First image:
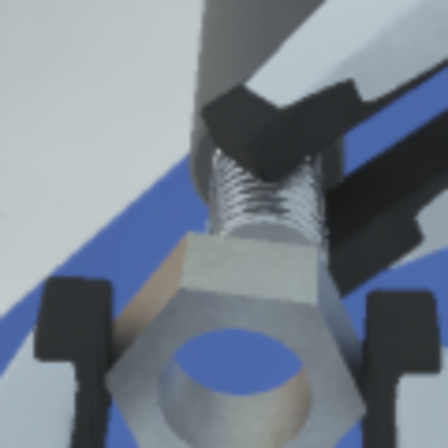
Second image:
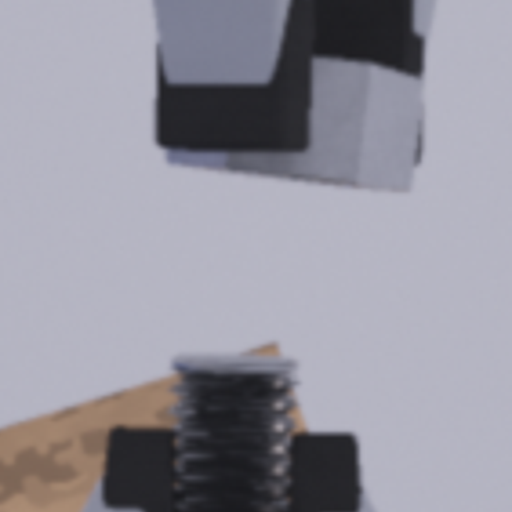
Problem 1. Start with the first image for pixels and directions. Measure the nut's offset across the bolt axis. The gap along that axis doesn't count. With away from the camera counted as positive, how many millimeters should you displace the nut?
4 mm
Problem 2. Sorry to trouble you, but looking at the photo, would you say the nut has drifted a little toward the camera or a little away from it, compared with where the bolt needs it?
toward
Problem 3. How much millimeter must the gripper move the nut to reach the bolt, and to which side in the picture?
2 mm to the right
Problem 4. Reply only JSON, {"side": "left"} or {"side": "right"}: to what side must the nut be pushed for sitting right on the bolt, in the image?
{"side": "right"}
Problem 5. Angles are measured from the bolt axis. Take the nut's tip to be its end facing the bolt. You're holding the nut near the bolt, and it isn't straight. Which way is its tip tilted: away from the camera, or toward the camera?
away
